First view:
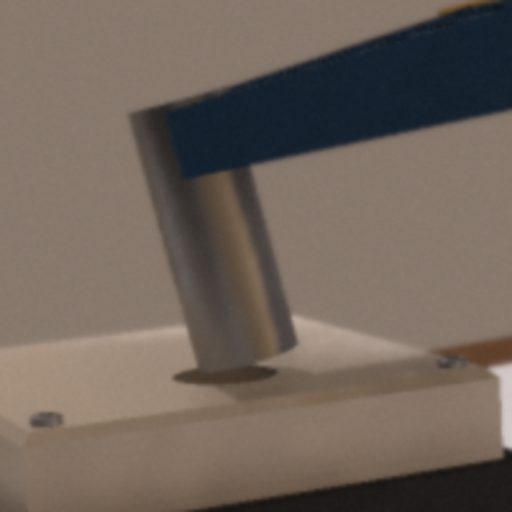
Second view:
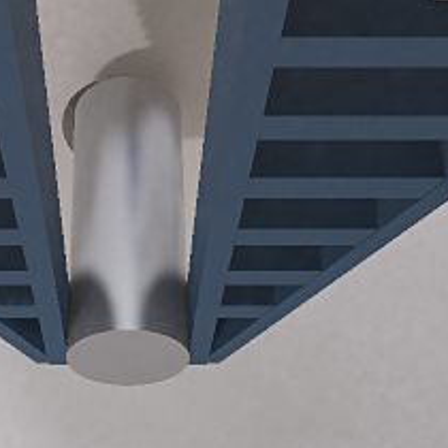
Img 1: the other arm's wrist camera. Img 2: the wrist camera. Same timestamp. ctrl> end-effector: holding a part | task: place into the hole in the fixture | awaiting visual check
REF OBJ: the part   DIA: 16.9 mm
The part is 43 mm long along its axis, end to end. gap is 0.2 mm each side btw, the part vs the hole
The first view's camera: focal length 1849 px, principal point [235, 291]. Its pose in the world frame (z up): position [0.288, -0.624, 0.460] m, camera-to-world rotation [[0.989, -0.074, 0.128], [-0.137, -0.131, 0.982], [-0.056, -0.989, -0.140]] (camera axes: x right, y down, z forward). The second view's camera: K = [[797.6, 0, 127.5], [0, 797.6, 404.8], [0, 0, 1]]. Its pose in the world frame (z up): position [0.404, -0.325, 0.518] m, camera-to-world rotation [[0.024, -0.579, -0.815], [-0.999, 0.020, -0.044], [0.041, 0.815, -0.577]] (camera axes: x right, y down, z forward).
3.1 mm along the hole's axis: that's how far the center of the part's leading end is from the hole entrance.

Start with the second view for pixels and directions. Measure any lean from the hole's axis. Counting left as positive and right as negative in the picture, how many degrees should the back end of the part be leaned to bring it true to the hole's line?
-3°
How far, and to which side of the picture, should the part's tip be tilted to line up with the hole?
3° to the left
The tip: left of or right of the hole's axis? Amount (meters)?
0.0022 m right
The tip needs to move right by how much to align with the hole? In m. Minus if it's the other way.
-0.0022
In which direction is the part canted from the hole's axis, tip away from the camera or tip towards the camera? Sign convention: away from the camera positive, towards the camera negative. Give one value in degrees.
-12
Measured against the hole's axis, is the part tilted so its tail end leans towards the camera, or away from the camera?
away
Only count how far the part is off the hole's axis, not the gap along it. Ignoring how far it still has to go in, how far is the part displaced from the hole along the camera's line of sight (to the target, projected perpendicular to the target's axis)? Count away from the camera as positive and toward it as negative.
-3.6 mm
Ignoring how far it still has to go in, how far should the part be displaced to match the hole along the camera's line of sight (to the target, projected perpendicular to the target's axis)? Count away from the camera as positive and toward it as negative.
+3.6 mm
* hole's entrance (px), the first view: [225, 374]
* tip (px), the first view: [248, 356]
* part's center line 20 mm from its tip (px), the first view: [215, 237]
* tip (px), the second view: [128, 117]
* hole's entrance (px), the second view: [114, 126]
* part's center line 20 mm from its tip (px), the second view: [128, 221]
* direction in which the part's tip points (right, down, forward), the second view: [0.00, -0.92, 0.40]
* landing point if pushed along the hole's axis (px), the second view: [127, 106]
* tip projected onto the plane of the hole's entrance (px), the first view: [249, 374]
